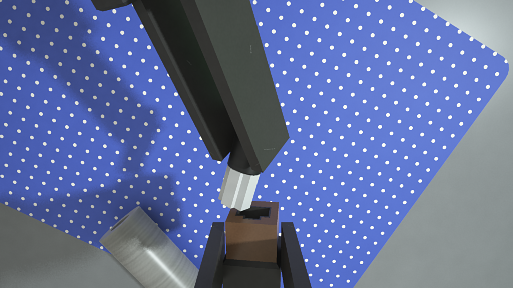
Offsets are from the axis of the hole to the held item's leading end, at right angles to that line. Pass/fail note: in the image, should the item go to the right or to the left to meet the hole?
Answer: To the right
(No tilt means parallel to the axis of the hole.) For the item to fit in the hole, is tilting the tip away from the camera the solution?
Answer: Yes
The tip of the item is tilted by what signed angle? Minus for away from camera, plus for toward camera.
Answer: +4.1°
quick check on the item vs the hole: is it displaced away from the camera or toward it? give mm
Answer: away from the camera, 1.3 mm
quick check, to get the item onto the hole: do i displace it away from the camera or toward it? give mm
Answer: toward the camera, 1.3 mm
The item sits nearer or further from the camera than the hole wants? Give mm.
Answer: Further, 1.3 mm.
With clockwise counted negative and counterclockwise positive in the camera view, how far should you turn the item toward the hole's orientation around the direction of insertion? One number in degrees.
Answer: +26.7°
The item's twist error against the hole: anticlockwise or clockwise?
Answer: The twist error is clockwise.
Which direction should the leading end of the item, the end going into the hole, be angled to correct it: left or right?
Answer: right
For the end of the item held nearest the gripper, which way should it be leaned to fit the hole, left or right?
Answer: left
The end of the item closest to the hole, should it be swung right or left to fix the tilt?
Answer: It should be swung right.
